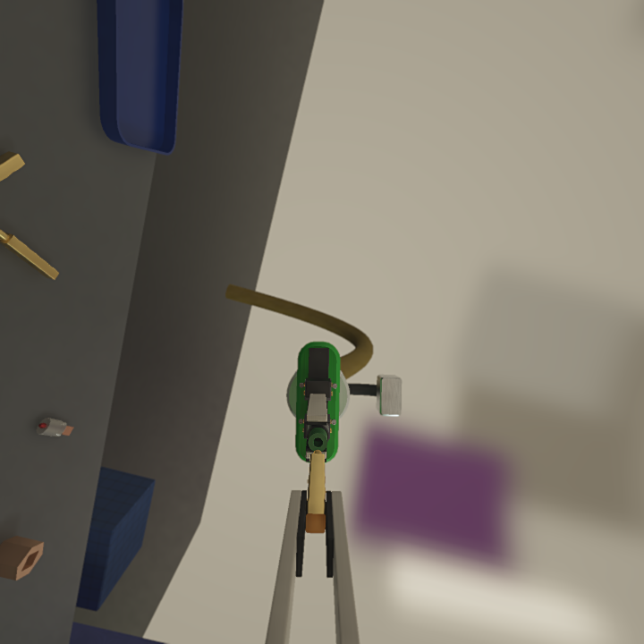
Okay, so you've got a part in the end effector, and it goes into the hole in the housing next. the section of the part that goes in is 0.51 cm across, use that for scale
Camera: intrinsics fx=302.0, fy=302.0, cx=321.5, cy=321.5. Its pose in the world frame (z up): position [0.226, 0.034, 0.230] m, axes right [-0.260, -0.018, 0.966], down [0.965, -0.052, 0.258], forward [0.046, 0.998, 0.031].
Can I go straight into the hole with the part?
Yes. It's lined up and straight, so push it straight in.
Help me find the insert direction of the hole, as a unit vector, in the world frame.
[0.03, 1.00, 0.02]
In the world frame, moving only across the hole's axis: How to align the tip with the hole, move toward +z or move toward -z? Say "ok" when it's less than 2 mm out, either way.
ok
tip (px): (317, 453)
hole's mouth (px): (317, 442)
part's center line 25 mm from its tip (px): (316, 476)
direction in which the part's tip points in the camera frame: [0.00, -0.01, 1.00]
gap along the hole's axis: 15.2 mm
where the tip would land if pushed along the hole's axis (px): (317, 442)
